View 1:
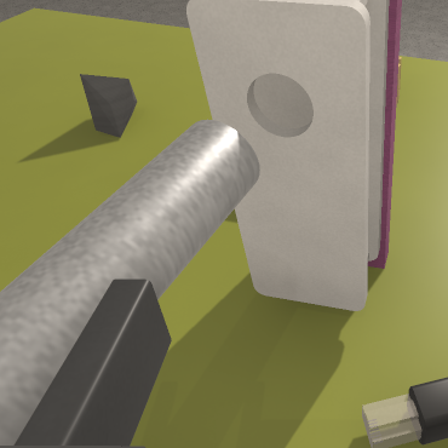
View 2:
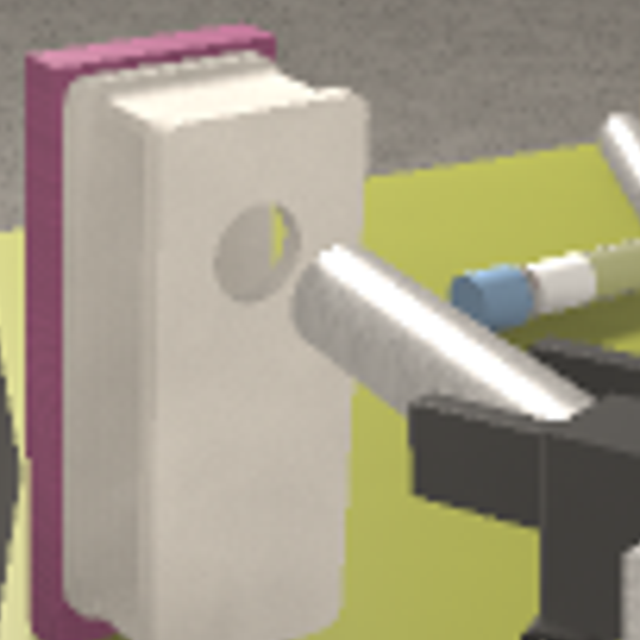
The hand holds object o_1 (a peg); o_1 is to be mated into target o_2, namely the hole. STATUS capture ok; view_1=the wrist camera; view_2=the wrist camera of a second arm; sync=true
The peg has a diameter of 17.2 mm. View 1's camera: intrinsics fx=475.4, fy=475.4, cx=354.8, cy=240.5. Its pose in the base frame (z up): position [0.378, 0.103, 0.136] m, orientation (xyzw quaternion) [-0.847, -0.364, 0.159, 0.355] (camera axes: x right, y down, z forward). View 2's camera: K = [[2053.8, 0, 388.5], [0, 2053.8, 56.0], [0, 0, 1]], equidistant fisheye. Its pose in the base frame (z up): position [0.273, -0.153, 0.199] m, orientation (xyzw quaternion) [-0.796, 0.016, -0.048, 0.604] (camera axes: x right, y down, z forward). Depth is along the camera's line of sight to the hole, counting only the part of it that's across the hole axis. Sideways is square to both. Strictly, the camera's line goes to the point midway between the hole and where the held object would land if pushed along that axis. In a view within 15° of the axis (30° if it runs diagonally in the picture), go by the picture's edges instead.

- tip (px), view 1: [223, 156]
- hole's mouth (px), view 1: [280, 106]
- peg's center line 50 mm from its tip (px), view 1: [33, 350]
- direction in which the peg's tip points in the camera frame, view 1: [0.35, -0.66, 0.66]
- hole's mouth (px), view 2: [257, 253]
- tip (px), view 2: [340, 297]
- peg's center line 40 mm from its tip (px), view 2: [483, 400]
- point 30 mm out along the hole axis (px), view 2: [371, 314]
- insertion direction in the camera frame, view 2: [-0.63, -0.24, 0.74]
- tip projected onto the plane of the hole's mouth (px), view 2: [242, 244]
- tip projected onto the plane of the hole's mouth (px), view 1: [266, 97]

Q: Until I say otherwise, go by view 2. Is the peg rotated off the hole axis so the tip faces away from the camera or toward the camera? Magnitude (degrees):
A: away, 6 degrees

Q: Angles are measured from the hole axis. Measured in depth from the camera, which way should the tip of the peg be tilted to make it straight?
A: Toward the camera

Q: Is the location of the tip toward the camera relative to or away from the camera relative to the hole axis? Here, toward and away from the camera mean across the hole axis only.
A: toward

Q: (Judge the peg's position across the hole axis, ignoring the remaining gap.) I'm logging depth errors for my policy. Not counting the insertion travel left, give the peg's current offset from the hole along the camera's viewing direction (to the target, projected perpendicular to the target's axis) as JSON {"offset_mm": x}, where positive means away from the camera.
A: {"offset_mm": -4}

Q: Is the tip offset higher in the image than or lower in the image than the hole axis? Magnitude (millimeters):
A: 0 mm
